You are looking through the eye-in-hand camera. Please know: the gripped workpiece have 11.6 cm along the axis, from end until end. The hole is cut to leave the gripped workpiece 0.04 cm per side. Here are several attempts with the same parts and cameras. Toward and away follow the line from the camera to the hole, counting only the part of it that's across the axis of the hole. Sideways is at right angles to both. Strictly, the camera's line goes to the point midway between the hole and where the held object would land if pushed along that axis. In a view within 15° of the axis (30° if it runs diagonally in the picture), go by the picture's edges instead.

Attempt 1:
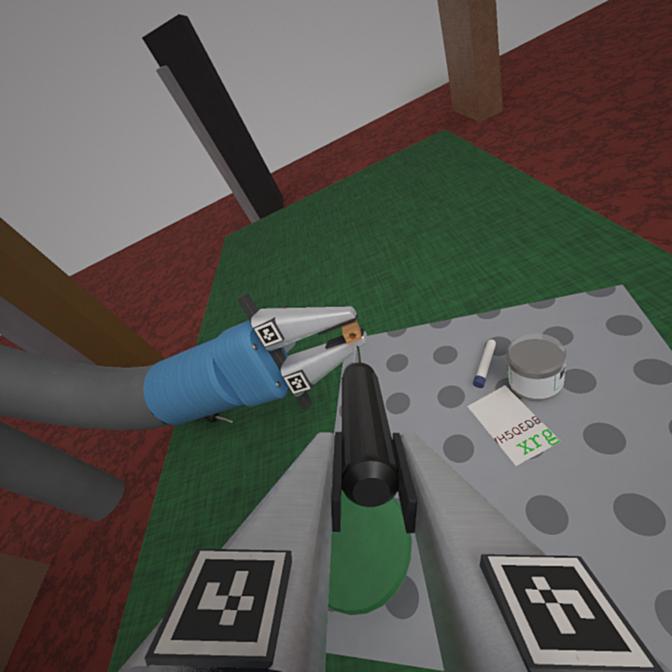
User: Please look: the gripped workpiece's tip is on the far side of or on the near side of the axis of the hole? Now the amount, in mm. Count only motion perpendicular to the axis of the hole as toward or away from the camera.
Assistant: 0 mm

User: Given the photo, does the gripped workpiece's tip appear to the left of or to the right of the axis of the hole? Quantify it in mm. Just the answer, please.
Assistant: Right, 1 mm

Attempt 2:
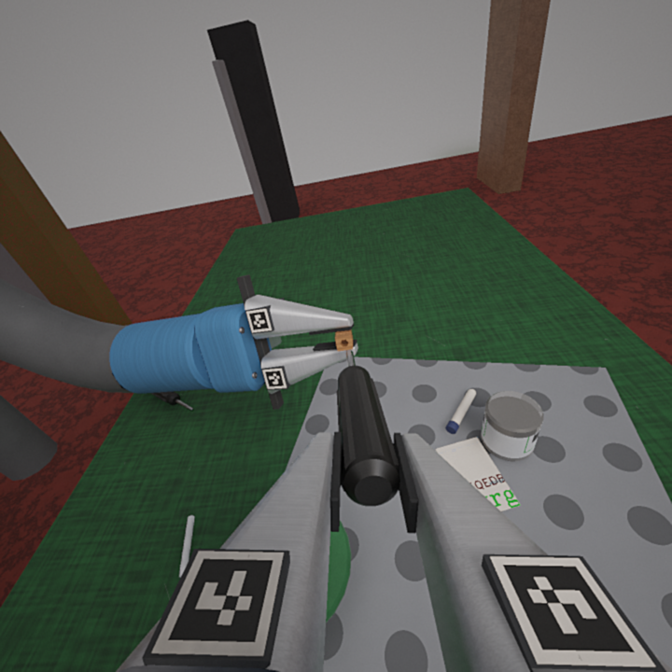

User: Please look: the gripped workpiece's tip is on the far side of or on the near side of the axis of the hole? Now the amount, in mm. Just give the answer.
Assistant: Far side, 2 mm

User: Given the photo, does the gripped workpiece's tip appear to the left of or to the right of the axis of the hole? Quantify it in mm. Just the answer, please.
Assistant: Right, 3 mm

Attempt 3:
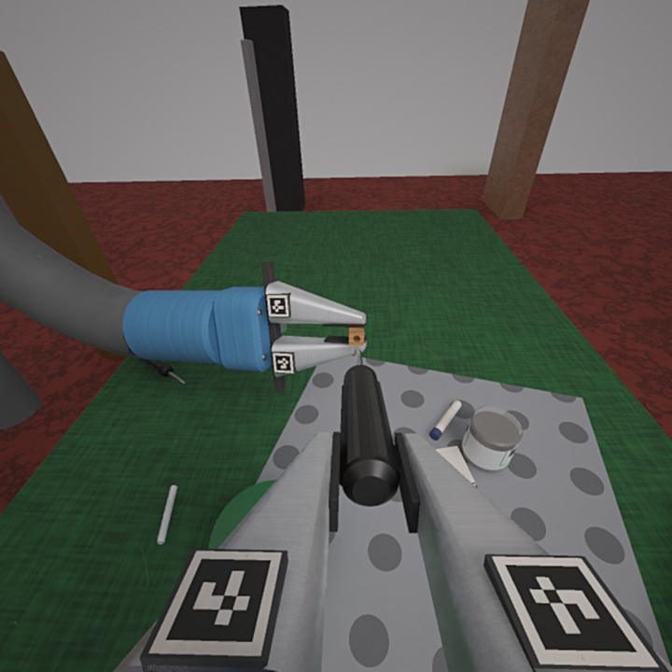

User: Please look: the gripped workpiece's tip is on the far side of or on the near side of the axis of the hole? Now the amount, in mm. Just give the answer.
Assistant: 0 mm

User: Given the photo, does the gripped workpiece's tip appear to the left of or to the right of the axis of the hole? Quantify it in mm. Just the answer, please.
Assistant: 0 mm

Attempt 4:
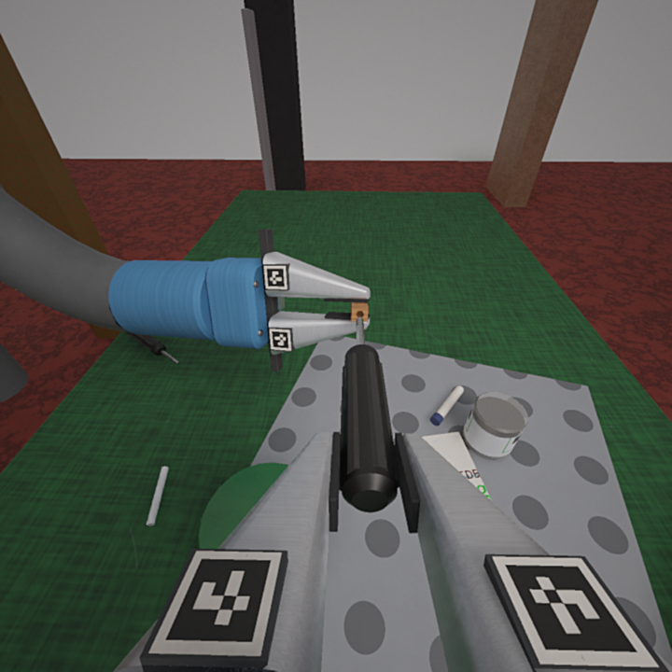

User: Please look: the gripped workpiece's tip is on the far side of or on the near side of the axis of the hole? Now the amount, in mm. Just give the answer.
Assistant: Near side, 1 mm

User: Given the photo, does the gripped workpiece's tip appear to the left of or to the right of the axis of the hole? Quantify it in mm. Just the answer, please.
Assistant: 0 mm

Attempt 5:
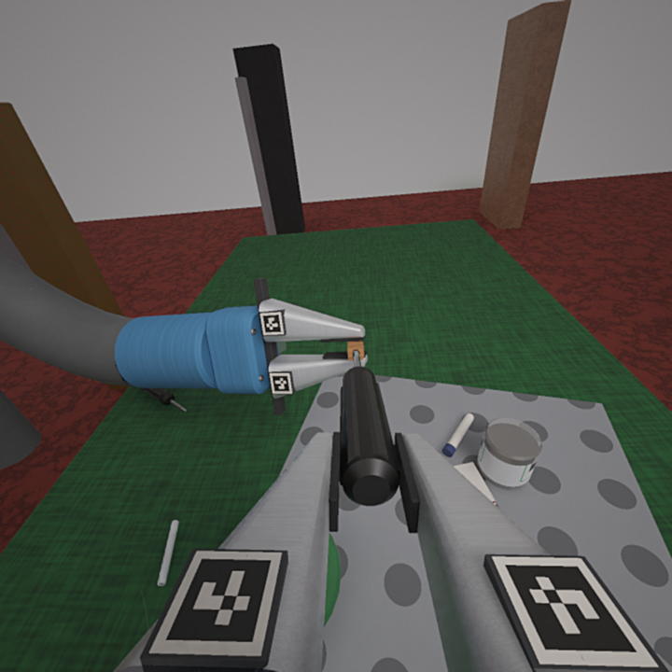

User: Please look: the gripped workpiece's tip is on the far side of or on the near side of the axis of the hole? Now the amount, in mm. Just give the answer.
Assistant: Near side, 3 mm

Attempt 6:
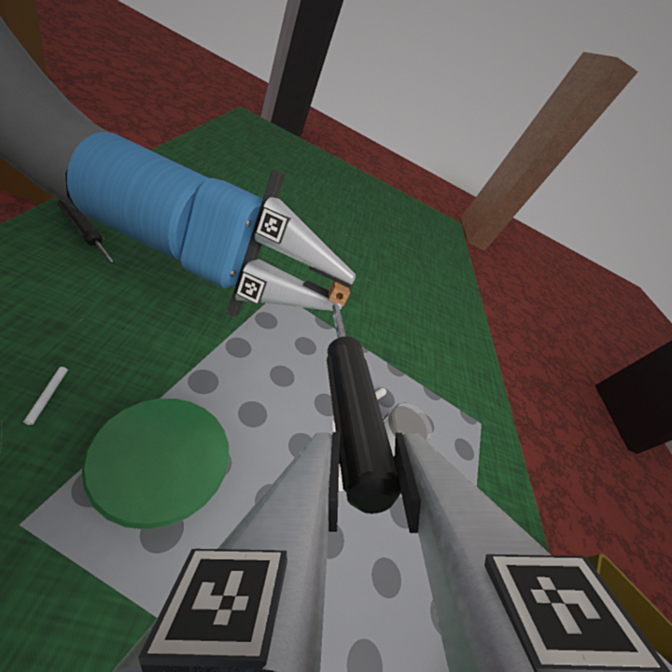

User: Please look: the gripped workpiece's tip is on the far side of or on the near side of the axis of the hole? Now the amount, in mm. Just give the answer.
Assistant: Near side, 1 mm

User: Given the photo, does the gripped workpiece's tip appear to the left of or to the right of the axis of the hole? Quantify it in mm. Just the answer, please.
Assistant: Left, 3 mm

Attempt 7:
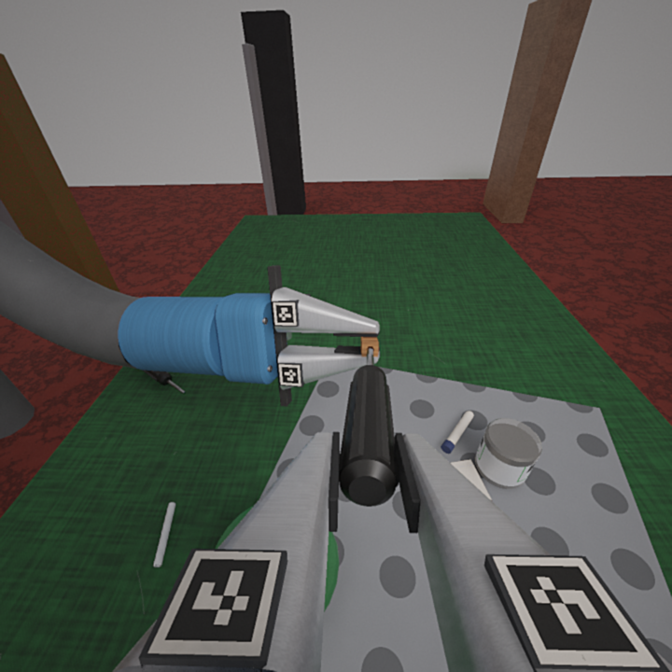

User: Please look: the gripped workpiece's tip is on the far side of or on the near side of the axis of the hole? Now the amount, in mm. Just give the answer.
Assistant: Near side, 1 mm

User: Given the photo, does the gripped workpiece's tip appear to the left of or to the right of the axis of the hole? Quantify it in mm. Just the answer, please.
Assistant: 0 mm

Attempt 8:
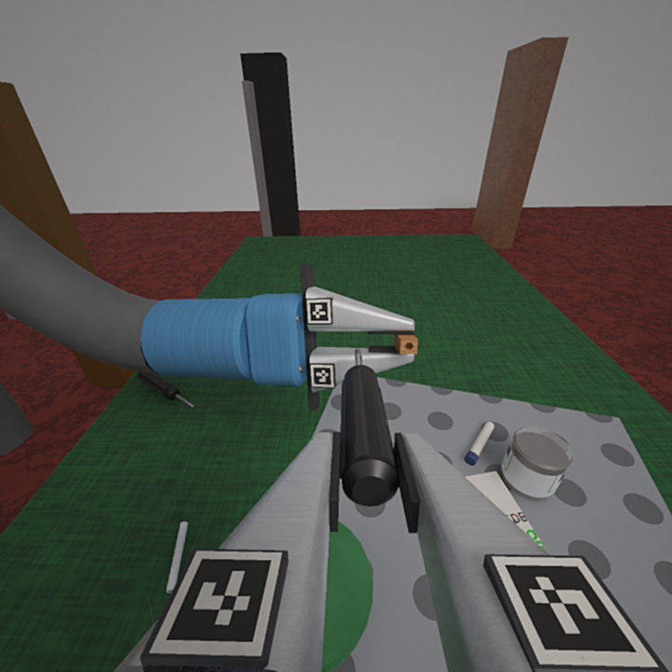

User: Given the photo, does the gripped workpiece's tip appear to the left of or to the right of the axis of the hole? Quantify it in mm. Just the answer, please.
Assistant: Left, 29 mm
